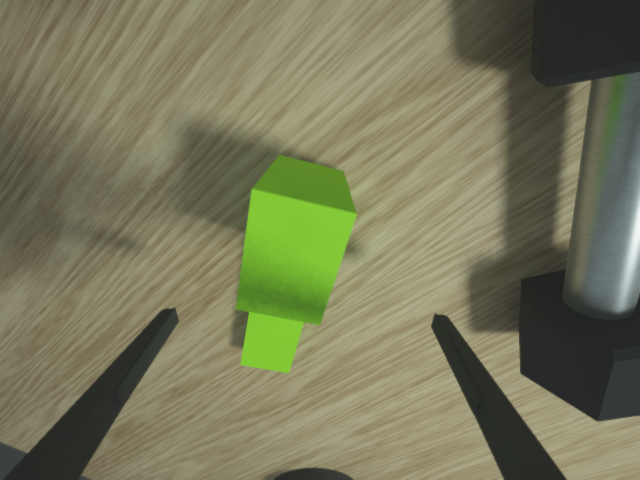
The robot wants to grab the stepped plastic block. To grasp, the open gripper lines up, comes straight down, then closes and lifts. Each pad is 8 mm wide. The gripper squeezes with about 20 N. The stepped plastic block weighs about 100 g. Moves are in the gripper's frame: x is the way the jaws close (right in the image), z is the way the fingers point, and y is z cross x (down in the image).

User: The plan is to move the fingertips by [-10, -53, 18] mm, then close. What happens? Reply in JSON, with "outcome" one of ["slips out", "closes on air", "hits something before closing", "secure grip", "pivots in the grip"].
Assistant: {"outcome": "secure grip"}

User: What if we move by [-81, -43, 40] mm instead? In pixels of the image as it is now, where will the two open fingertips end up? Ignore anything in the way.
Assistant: [28, 183] and [253, 189]

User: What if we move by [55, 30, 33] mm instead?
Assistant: [310, 317] and [495, 321]

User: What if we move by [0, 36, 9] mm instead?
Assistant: [201, 355] and [411, 359]

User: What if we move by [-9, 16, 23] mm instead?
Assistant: [187, 306] and [392, 310]
